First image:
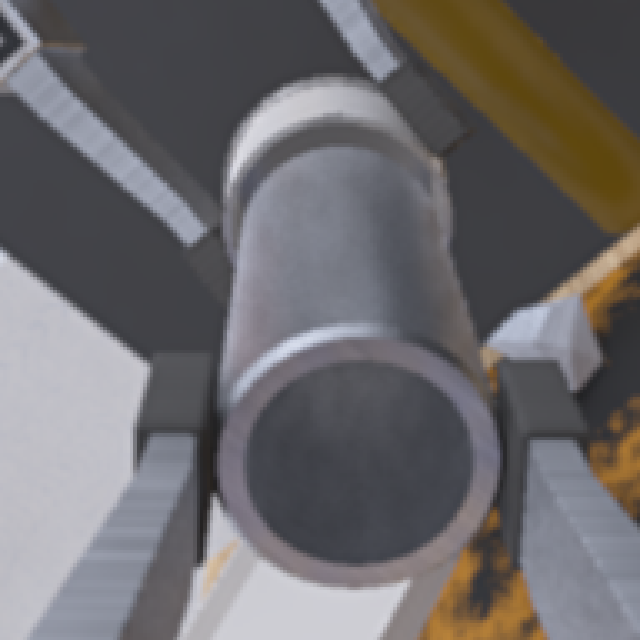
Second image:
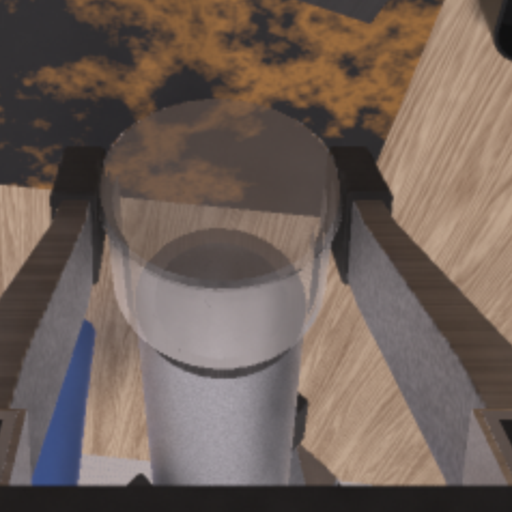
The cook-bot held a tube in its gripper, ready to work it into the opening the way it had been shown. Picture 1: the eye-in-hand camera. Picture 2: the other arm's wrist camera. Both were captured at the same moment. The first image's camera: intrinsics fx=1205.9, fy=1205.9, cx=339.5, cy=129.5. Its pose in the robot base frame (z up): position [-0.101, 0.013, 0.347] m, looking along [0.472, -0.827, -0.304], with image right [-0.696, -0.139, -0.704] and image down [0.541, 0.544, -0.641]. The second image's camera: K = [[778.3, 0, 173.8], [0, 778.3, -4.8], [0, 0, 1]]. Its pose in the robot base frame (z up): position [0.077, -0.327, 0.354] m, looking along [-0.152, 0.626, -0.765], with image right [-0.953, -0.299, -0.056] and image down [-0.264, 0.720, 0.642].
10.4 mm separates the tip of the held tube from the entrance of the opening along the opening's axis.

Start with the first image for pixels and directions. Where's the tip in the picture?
(340,242)
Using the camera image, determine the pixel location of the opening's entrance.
(338,225)
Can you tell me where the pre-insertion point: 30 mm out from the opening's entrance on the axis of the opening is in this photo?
(342,282)
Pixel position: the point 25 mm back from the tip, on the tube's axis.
(345,292)
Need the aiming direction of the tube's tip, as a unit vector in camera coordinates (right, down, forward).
[-0.03, -0.26, 0.96]
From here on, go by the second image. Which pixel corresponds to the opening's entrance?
(218,267)
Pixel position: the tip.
(220,296)
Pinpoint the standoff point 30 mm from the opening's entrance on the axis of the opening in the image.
(218,346)
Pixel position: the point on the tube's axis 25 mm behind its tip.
(220,359)
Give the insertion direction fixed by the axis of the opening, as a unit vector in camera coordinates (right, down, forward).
[-0.03, -0.83, -0.56]
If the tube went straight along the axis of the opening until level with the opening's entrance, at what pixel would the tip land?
(220,267)
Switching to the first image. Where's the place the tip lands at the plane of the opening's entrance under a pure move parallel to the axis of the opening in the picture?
(339,224)
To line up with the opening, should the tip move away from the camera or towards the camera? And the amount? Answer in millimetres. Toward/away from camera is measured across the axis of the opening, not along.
0 mm
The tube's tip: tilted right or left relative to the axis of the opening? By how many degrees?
0°
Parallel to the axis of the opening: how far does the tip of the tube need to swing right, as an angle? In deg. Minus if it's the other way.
0
